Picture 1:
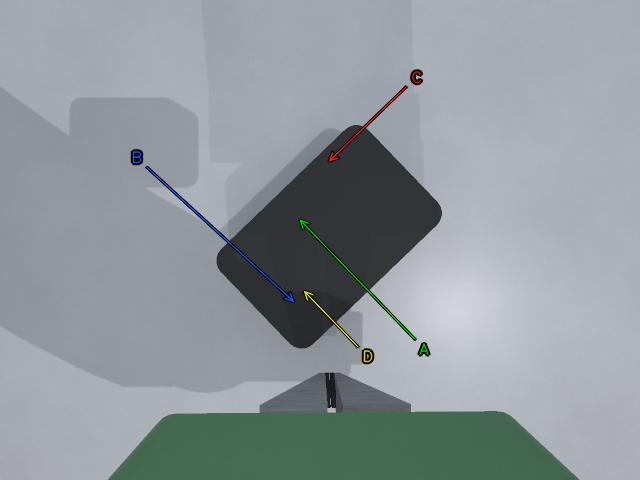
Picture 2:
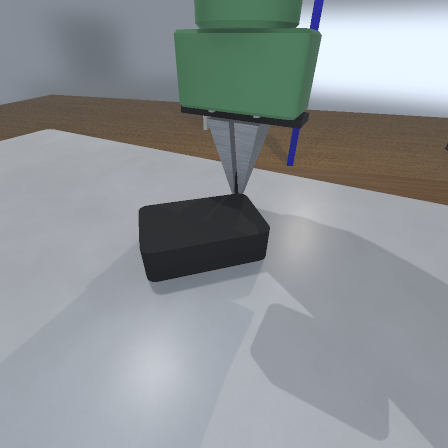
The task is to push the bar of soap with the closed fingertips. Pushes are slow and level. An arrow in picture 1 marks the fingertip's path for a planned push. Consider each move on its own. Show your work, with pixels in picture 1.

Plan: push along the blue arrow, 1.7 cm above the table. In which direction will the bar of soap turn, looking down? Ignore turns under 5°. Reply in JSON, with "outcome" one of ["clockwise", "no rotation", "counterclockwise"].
Center of mass: [328, 237]
Path: [146, 167] to [293, 301]
Looking along the push, its line passes 3.0 cm right of the center of mass.
Pushing on the right turns it counterclockwise.
Answer: {"outcome": "counterclockwise"}

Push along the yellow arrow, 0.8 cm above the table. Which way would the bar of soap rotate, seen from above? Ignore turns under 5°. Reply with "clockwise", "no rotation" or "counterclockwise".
Center of mass: [328, 237]
Path: [357, 346] to [304, 291]
Looking along the push, its line passes 2.5 cm left of the center of mass.
Pushing on the left turns it clockwise.
Answer: clockwise
